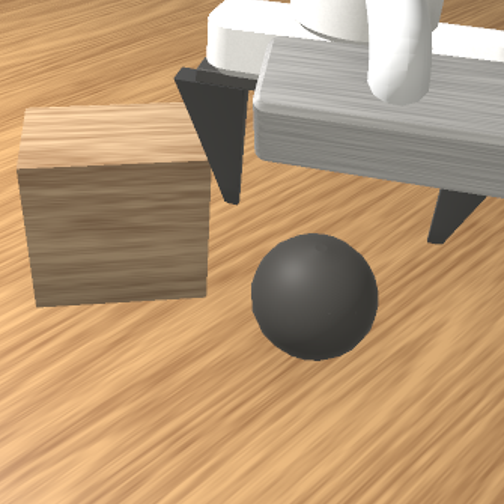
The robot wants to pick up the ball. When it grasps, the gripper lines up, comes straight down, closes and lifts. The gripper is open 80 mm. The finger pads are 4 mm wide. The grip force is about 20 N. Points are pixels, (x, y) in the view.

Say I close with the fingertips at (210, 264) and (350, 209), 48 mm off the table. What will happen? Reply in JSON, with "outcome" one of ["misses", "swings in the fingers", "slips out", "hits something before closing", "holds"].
{"outcome": "misses"}
